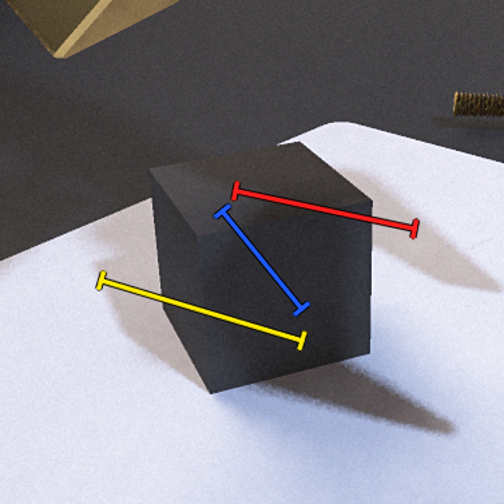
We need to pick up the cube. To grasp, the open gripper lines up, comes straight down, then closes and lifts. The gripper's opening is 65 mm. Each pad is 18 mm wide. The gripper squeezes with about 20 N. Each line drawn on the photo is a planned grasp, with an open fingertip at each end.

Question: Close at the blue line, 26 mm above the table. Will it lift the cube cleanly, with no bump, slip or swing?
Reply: Yes
